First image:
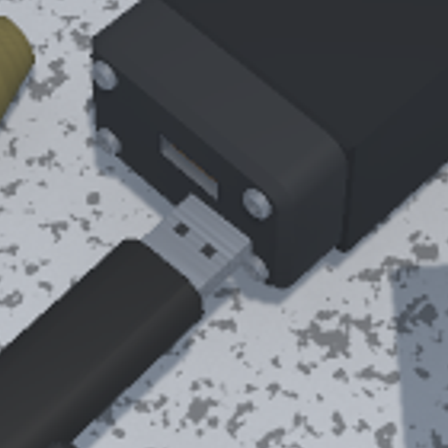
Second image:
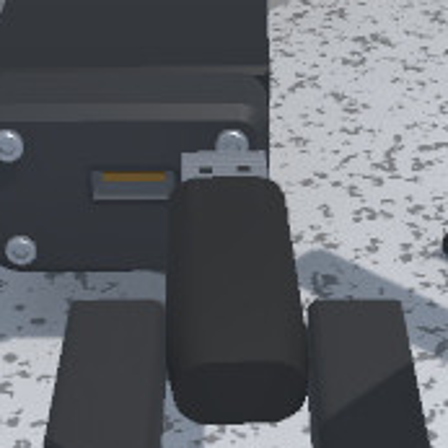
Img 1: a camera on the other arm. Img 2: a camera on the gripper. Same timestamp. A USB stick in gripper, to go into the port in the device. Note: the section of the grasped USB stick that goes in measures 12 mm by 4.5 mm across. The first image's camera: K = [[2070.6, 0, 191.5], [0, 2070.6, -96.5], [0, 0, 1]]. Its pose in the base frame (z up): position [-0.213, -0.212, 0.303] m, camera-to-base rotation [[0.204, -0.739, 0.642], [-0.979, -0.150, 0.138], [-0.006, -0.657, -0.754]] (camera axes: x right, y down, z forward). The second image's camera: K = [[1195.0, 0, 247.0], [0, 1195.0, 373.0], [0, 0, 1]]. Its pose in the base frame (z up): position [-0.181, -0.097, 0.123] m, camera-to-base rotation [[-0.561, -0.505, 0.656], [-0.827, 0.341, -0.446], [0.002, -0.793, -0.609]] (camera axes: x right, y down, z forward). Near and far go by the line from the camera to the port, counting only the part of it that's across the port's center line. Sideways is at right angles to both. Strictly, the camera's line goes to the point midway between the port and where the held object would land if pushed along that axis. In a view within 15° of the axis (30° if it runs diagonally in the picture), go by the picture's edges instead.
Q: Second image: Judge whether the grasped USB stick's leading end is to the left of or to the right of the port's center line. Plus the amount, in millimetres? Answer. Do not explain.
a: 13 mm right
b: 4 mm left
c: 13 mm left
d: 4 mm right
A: a
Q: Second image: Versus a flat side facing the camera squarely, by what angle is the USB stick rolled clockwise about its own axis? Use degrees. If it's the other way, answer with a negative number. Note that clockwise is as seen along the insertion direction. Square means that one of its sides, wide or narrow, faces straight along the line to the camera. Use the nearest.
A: 3.2
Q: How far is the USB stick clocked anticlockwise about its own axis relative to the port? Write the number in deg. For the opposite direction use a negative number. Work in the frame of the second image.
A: 0.0
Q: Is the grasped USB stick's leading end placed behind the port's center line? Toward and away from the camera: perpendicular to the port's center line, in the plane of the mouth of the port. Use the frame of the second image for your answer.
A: no
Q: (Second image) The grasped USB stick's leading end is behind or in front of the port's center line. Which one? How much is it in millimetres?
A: in front, 8 mm
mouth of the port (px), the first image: [189, 167]
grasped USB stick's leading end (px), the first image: [221, 224]
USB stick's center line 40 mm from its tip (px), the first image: [25, 405]
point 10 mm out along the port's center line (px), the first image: [142, 206]
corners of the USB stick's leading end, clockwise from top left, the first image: [191, 192], [252, 239], [251, 256], [191, 208]
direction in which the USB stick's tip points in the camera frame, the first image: [0.68, -0.55, 0.48]
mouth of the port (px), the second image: [133, 185]
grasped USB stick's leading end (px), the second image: [223, 164]
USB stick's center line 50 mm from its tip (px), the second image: [238, 375]
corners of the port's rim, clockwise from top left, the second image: [91, 170], [173, 170], [175, 199], [93, 199]
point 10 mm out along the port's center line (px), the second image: [129, 218]
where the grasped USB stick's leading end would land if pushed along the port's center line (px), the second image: [223, 143]
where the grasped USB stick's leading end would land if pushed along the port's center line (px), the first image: [253, 196]
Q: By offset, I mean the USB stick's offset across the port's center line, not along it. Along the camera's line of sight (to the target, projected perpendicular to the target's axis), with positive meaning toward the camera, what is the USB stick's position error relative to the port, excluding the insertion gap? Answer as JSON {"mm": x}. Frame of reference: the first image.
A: {"mm": 12}
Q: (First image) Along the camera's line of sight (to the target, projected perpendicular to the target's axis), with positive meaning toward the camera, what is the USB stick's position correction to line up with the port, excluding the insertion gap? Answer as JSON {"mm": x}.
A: {"mm": -12}
